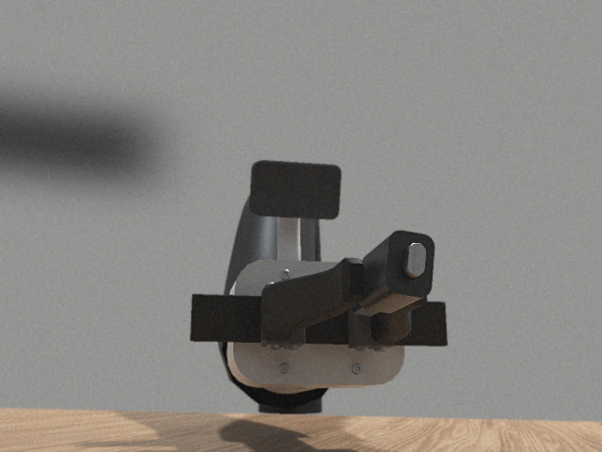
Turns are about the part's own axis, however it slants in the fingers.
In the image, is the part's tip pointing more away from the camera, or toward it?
toward

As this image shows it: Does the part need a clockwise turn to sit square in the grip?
no

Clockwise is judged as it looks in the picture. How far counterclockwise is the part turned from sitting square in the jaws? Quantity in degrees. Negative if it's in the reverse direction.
-7

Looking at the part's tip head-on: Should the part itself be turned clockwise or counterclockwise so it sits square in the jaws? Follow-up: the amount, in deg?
counterclockwise, 7°

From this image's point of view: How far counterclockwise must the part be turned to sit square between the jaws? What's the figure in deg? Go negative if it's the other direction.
7
